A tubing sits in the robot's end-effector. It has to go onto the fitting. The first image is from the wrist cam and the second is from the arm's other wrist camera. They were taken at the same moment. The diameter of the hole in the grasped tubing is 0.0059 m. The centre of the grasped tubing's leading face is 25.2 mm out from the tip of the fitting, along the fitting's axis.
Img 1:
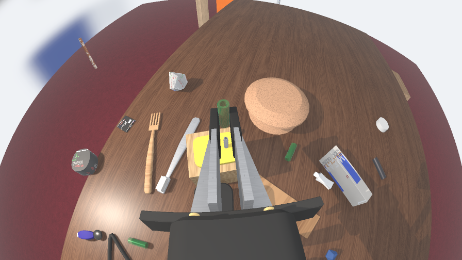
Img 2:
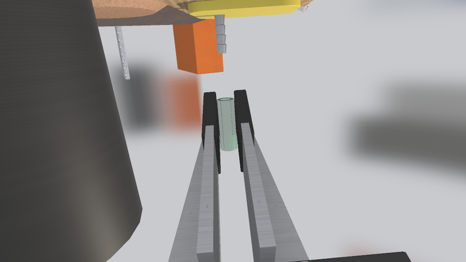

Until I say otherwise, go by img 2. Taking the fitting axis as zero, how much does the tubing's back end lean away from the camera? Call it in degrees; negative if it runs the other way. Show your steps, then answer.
Leading end at (225, 99)
20 mm back along its center line: (227, 132)
If it were straight, that would be at (227, 132)
The difference has a component of 0.0 px towards the camera
At about 0.53 px/mm, that's 0.0 / 0.53 = 0.0 mm
Its back end leans asin(0.0 / 20) = 0° that way
So: 0
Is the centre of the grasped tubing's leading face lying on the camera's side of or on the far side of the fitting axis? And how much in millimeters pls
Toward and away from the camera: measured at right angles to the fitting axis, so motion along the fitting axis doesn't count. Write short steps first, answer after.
Img 2: leading end at (225, 99), fitting at (222, 53)
Img 1: leading end at (224, 124), fitting at (225, 138)
Let g be the gap along the axis, d the offset away from img 2's camera, and s the offset to the right in img 2
s ≈ 0.1 mm
In img 2 it looks 25.1 mm out along the axis: 1.0 g - 0.03 d = 25.1
In img 1 it looks 13.6 mm out along the axis: 0.49 g + 0.87 d - 0.01 s = 13.6
Solving: g = 25.1 mm, d = 1.5 mm
So: Far side, 1.5 mm
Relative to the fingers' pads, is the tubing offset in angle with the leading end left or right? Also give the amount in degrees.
0 degrees
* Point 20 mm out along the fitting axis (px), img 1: (225, 128)
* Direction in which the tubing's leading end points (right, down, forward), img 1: [0.01, 0.53, 0.85]
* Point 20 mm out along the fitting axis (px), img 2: (224, 90)
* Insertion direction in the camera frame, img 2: [-0.05, -0.95, -0.30]
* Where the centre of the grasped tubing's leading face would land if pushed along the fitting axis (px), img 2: (222, 53)
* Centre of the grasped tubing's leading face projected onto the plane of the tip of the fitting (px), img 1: (225, 137)
